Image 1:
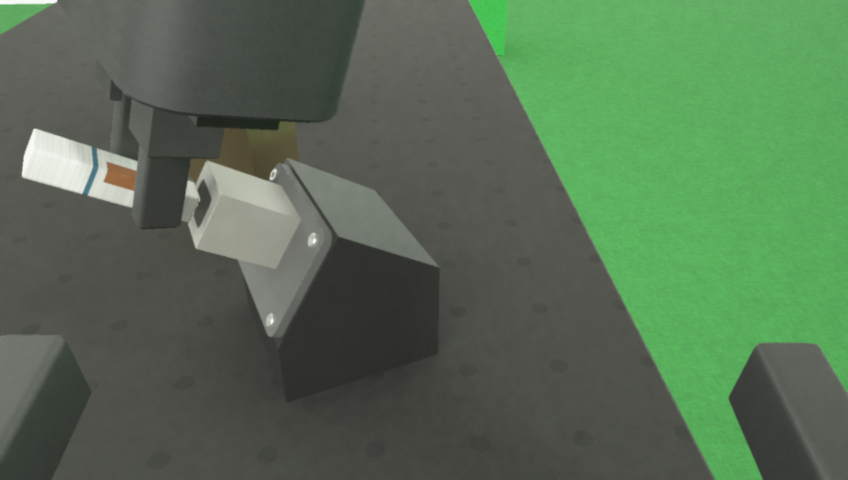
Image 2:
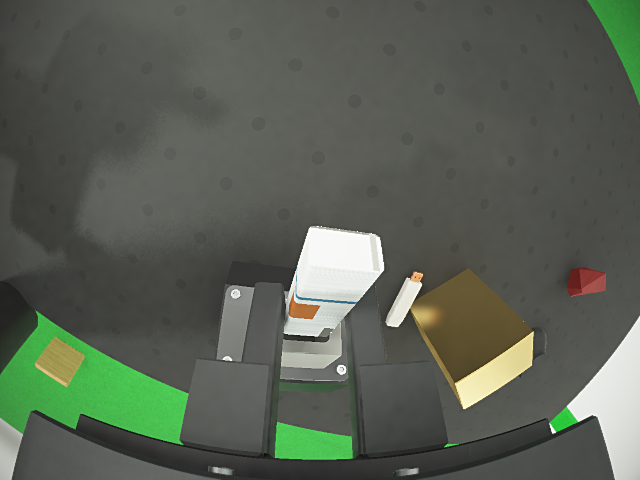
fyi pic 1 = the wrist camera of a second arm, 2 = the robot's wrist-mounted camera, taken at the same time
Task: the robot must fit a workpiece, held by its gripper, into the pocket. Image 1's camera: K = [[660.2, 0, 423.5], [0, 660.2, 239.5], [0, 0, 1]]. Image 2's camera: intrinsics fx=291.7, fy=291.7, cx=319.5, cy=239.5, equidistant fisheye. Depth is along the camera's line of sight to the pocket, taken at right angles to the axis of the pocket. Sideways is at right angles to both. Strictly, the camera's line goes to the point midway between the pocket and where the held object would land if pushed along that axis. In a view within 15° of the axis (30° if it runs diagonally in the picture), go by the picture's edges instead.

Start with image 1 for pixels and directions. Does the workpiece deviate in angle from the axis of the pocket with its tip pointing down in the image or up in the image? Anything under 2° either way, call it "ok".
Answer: ok
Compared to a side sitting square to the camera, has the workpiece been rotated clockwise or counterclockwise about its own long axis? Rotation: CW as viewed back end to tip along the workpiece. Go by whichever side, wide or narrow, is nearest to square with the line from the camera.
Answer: clockwise
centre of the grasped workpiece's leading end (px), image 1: [190, 200]
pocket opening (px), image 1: [200, 202]
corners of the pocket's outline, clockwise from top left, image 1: [203, 176], [212, 200], [198, 230], [190, 205]
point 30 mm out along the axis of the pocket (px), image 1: [117, 177]
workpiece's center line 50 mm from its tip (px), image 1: [40, 156]
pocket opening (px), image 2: [305, 325]
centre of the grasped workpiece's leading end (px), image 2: [306, 322]
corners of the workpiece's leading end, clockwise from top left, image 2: [283, 307], [328, 311], [328, 337], [282, 333]
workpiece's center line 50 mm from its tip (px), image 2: [342, 256]
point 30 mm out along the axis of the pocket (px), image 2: [321, 296]
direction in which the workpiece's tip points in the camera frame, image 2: [-0.22, 0.56, 0.80]
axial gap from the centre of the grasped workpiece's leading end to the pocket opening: 3.8 mm
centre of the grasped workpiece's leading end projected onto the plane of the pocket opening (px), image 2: [304, 325]
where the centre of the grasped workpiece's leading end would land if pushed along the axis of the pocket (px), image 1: [200, 203]
